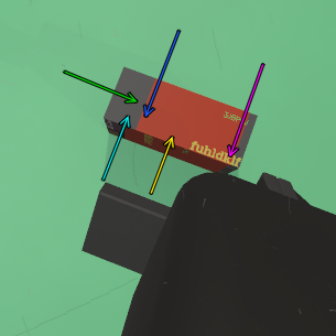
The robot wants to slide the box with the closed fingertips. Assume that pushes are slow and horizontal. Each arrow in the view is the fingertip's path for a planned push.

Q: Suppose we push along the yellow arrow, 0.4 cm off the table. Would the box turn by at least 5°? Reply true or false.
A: false

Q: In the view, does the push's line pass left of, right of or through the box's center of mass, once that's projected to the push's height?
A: Through it

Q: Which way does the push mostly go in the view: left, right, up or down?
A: up

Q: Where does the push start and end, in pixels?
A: From (151, 193) to (172, 137)
